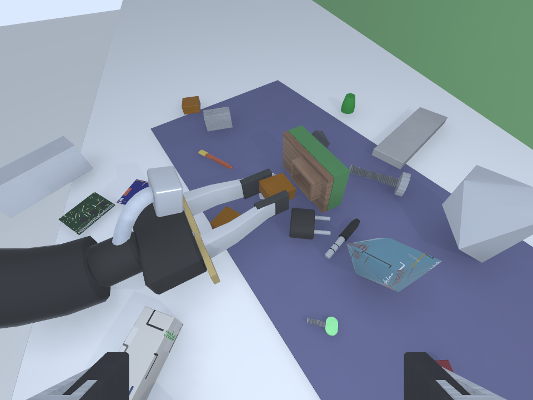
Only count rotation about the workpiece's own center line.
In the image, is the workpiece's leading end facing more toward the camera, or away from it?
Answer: away
